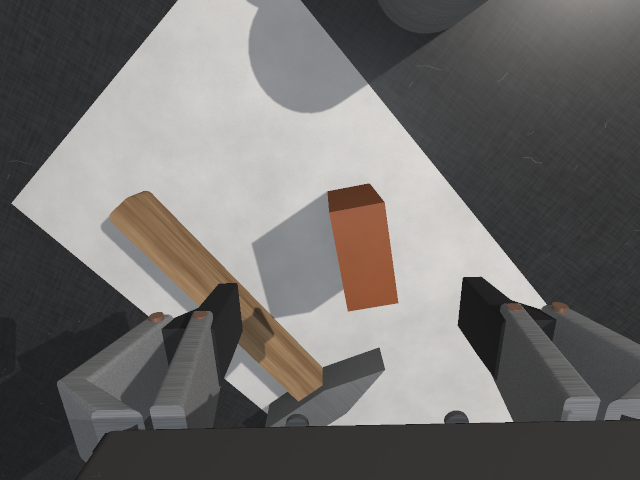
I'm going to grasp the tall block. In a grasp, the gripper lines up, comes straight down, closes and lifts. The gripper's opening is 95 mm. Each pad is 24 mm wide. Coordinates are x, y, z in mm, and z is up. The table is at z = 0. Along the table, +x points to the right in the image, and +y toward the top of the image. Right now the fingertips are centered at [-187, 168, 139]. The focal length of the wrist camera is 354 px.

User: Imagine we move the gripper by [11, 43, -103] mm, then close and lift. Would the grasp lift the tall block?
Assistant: No.
